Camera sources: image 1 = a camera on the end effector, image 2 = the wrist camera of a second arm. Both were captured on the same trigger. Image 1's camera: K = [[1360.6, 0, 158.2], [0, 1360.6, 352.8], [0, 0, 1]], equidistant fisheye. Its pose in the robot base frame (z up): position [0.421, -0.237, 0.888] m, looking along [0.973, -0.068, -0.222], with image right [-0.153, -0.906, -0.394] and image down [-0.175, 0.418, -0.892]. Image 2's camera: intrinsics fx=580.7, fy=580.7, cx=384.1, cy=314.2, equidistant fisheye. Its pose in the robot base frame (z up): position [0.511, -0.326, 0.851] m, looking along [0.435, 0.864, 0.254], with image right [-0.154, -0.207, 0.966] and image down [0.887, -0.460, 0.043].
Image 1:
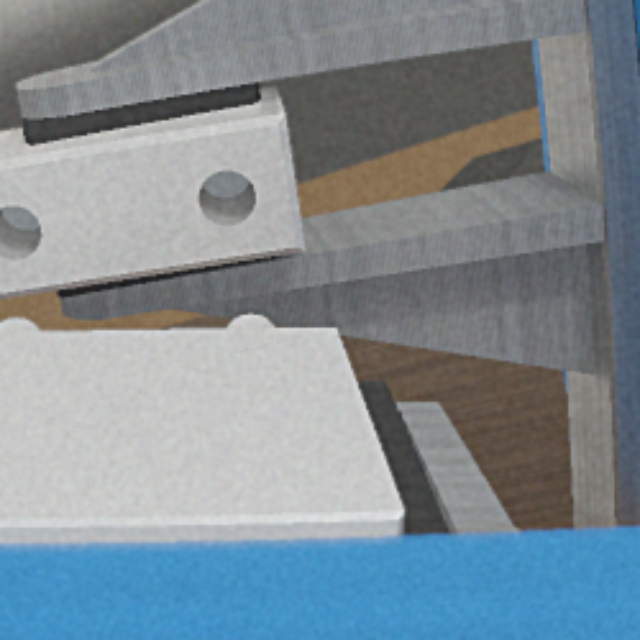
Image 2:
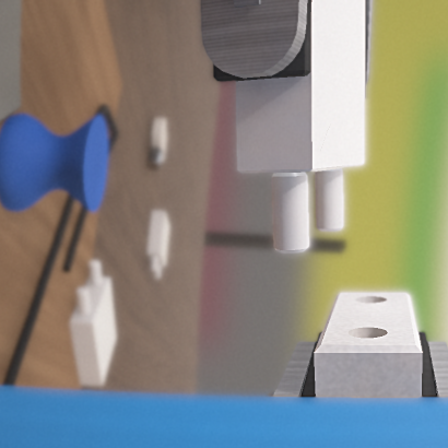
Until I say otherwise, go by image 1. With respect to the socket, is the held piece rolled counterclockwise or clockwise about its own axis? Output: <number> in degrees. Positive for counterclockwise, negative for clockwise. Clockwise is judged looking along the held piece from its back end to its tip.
-9
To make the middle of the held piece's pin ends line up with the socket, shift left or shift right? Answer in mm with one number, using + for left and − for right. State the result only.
3.1
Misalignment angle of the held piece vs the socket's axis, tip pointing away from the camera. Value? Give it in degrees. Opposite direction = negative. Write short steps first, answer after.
If it were straight, the held piece would be seen about 21° from end-on
It's seen about 20° from end-on
Its back end leans 21 - 20 = 1° closer to the camera, so its tip points farther from the camera
Final answer: 1
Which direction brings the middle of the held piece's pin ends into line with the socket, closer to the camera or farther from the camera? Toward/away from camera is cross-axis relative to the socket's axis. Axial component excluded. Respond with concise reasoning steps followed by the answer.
Image 1: tip at x=134, y=339, socket at x=119, y=215
Image 2: tip at x=312, y=240, socket at x=369, y=314
Let g be the gap along the axis, d the offset away from image 1's camera, and s the offset to the right in image 1
s ≈ 3.1 mm
In image 1 it looks 10.6 mm out along the axis: 0.27 g + 0.96 d - 0.04 s = 10.6
In image 2 it looks 11.2 mm out along the axis: 0.97 g + 0.08 d - 0.23 s = 11.2
Solving: g = 11.6 mm, d = 7.9 mm
Final answer: closer
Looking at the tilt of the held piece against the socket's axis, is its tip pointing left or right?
left
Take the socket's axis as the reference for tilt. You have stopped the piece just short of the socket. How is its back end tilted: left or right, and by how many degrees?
Right, 2°
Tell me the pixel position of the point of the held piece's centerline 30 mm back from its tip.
x=129, y=490
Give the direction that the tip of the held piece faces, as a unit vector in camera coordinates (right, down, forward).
[-0.01, -0.35, 0.93]
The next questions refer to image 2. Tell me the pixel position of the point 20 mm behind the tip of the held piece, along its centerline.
x=310, y=106
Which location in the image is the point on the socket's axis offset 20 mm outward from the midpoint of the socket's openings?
x=368, y=183
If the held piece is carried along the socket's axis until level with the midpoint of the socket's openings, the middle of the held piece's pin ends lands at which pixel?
x=314, y=314
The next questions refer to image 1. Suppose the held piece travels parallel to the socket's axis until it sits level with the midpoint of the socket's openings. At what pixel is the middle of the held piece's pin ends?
x=139, y=297
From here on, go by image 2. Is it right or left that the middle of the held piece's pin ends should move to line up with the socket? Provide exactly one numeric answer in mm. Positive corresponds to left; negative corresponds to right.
-8.5
